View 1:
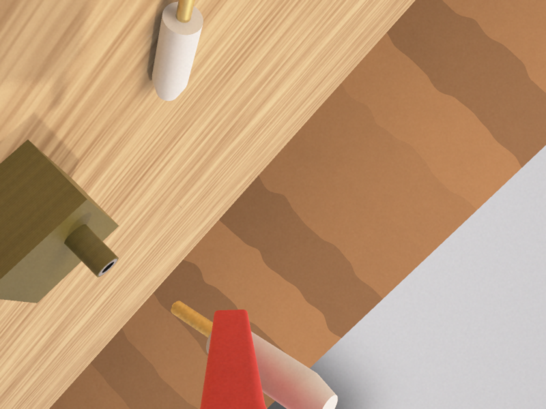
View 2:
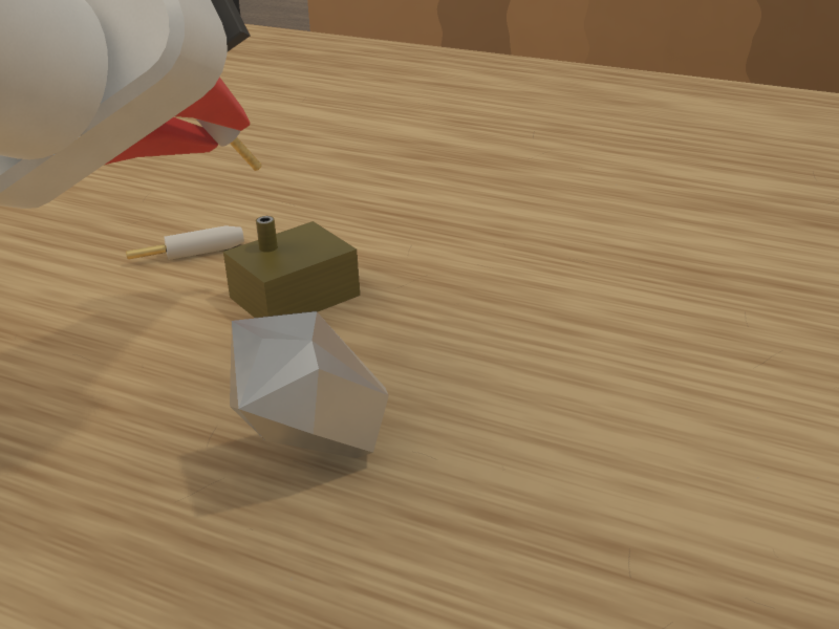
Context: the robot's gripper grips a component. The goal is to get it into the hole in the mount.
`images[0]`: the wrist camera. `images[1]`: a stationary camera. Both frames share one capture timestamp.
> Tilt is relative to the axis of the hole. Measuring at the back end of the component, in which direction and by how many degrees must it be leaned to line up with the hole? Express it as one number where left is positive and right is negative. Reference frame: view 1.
+9°
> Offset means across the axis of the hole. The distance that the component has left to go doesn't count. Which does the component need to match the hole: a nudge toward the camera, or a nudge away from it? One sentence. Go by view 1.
It needs a nudge toward the camera.
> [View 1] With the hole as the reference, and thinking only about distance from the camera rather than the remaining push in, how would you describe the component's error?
Further from the camera than the target
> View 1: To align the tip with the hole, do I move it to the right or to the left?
Left
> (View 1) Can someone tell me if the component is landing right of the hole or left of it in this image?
It's landing right of it.
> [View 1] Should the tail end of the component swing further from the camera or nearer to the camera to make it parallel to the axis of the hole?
Further
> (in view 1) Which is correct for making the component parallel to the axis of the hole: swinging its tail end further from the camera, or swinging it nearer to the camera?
Further
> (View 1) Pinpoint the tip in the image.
(175, 306)
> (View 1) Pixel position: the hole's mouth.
(107, 267)
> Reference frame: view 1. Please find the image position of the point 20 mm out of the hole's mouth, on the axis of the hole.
(158, 318)
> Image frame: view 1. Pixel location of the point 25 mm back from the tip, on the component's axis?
(240, 349)
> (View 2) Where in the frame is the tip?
(258, 168)
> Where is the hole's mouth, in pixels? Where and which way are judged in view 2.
(265, 219)
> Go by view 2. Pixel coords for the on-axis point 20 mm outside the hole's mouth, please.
(259, 175)
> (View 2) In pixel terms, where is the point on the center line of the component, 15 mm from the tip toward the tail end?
(235, 142)
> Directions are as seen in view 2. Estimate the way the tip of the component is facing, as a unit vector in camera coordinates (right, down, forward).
[0.55, 0.62, 0.55]
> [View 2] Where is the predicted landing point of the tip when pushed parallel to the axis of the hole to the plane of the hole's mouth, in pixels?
(264, 213)
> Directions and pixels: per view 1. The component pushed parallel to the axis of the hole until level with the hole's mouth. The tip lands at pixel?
(123, 254)
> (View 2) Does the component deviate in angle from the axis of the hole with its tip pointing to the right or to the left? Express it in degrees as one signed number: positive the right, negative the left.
33
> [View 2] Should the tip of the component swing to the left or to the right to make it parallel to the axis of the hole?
Left
